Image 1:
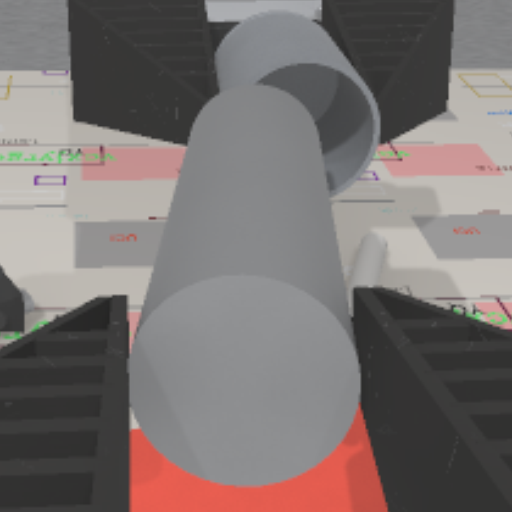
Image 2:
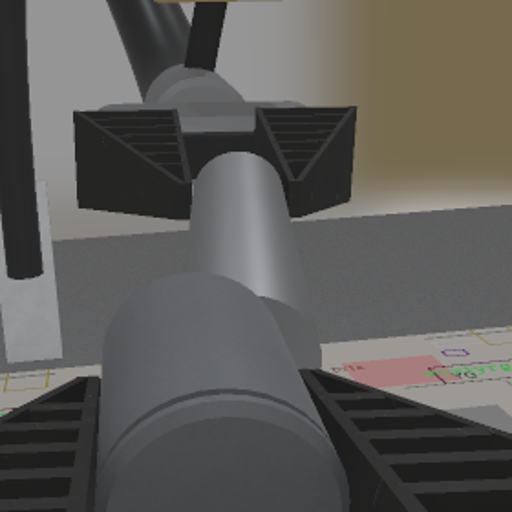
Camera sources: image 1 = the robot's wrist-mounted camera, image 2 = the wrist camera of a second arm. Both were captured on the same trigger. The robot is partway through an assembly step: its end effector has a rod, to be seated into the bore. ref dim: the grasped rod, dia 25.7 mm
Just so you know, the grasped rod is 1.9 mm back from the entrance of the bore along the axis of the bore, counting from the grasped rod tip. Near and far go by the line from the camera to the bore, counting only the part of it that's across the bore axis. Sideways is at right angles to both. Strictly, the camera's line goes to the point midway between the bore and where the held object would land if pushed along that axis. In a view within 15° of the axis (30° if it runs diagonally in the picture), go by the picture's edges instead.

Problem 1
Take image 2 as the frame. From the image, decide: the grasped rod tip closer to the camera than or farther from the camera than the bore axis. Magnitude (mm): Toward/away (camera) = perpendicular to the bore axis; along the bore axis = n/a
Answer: 5 mm farther

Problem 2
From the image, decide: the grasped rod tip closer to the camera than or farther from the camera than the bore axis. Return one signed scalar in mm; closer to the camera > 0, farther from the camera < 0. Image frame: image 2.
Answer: -5

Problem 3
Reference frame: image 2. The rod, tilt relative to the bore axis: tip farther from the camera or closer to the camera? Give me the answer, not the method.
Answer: Farther

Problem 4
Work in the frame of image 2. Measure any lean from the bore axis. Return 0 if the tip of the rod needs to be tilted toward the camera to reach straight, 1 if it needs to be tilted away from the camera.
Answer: 0

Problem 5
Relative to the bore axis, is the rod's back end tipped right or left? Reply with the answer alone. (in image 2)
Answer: Right

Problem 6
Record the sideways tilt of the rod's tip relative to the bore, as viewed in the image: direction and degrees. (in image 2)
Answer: Left, 7.7°

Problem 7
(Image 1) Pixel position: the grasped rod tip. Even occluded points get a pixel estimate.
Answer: [254, 147]

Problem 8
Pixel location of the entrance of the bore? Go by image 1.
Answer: [303, 132]

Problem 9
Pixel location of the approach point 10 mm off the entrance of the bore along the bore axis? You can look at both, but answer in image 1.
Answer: [311, 149]

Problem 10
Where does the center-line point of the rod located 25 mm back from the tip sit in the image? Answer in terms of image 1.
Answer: [252, 188]

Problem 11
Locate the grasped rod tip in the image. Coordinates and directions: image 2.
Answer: [247, 361]

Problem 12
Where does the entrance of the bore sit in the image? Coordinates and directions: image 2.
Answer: [192, 356]

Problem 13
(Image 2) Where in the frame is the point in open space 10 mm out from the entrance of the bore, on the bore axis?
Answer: [187, 331]

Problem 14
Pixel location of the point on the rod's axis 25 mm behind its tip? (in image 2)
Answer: [244, 298]

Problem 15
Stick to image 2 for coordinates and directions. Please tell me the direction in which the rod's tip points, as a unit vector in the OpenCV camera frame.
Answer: [-0.07, 0.39, -0.92]

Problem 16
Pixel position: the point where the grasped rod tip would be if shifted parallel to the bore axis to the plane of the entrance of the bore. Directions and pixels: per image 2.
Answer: [249, 366]

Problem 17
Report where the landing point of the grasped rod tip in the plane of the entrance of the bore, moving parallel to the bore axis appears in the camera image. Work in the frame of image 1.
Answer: [253, 144]

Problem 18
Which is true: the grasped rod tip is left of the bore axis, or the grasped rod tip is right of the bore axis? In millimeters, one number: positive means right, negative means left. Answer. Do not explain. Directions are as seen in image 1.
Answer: -10
